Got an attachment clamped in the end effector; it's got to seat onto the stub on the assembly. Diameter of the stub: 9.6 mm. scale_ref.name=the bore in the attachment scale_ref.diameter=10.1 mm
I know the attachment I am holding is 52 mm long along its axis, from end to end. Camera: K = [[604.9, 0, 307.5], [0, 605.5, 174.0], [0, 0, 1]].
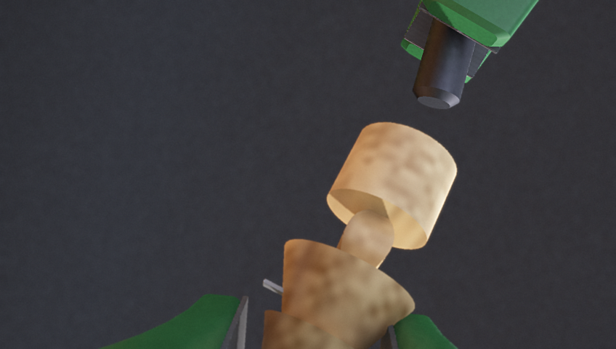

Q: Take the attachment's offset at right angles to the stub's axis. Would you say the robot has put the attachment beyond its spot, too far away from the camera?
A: No

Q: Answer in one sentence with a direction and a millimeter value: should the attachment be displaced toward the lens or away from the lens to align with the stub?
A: It should be displaced 12.4 mm away from the lens.

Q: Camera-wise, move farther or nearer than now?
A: Farther

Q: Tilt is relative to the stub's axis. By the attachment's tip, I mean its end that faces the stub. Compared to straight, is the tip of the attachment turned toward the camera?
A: No

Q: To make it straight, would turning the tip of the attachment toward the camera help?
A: Yes

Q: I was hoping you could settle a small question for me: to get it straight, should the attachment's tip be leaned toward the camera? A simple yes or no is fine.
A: Yes

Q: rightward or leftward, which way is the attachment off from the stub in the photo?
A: leftward

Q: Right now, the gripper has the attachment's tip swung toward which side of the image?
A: Right
